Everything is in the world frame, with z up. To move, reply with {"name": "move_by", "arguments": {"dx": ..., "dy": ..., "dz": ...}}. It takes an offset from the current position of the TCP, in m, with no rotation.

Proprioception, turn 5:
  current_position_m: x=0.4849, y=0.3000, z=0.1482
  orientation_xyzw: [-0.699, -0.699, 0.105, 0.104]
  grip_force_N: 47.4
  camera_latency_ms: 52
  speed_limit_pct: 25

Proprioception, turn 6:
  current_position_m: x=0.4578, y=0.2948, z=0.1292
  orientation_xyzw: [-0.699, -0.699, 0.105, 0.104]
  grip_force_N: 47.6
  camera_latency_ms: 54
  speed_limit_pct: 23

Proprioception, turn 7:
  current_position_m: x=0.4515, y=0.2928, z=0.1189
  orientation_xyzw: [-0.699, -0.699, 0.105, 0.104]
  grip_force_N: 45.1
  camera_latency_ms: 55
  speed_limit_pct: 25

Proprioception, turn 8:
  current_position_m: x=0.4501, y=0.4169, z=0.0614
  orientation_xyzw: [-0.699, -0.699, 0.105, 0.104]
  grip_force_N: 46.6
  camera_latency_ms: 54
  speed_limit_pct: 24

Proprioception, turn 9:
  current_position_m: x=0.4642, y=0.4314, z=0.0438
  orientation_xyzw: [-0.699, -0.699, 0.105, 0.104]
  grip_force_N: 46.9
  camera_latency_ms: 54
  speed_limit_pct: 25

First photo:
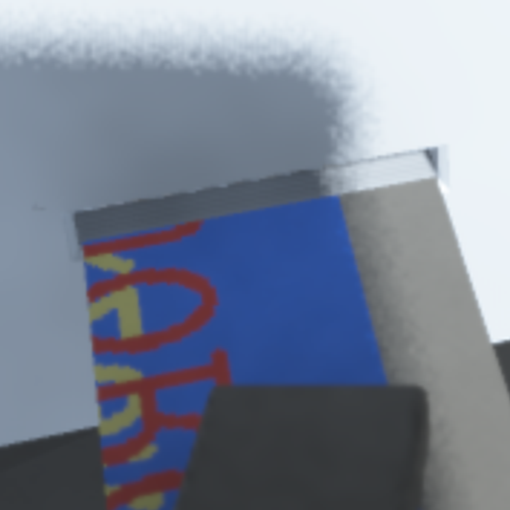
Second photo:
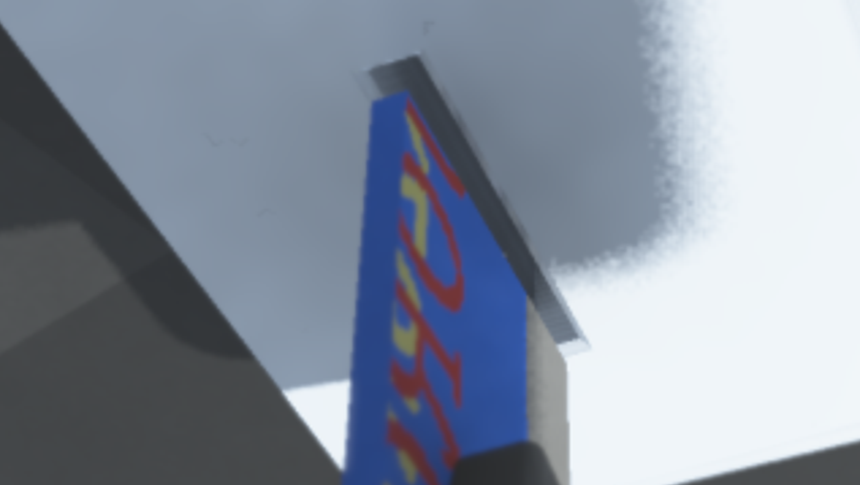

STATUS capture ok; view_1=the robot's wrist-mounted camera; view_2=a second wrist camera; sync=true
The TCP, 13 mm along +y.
{"name": "move_by", "arguments": {"dx": 0.0000, "dy": 0.0130, "dz": 0.0000}}

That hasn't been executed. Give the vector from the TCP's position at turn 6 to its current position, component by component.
x=0.0064, y=0.1366, z=-0.0854

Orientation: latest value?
[-0.699, -0.699, 0.105, 0.104]

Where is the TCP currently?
x=0.4642, y=0.4314, z=0.0438

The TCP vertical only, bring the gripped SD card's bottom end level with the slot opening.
{"name": "move_by", "arguments": {"dx": 0.0000, "dy": 0.0000, "dz": -0.0015}}
